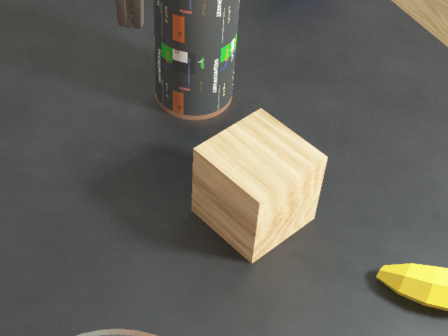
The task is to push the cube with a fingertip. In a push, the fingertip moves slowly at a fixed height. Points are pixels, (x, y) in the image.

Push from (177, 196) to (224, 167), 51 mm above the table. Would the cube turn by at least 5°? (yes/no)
yes
